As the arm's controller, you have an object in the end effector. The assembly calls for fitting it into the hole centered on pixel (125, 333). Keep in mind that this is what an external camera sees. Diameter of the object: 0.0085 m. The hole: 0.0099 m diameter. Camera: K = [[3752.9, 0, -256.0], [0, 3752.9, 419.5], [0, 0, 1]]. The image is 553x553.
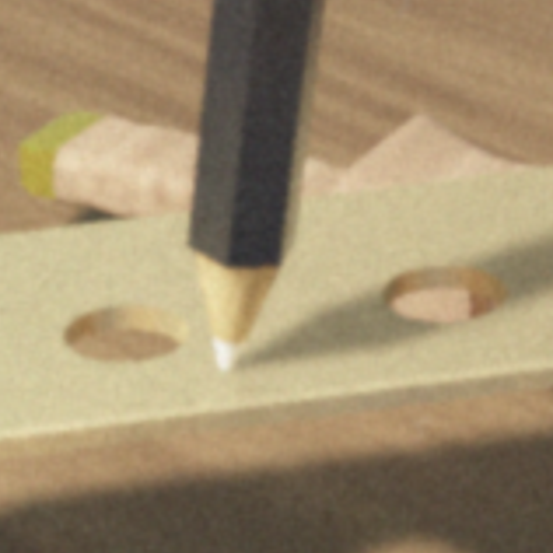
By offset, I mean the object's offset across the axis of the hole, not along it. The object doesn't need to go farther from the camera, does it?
Yes, it does.
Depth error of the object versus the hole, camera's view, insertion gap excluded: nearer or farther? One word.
nearer
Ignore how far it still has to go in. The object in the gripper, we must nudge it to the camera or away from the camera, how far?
Away from the camera, 6.5 mm.
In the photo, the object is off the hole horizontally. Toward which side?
The right side
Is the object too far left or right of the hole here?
right
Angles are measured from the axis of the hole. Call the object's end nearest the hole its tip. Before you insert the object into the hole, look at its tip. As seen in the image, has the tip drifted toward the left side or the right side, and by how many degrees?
The left side, 7 degrees
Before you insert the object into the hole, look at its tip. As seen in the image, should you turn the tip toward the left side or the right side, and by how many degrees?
The right side, 7 degrees
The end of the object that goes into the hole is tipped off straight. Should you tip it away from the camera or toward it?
toward
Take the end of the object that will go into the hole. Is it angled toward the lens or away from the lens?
Away from the lens
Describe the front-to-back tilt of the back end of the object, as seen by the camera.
Leaning toward the camera
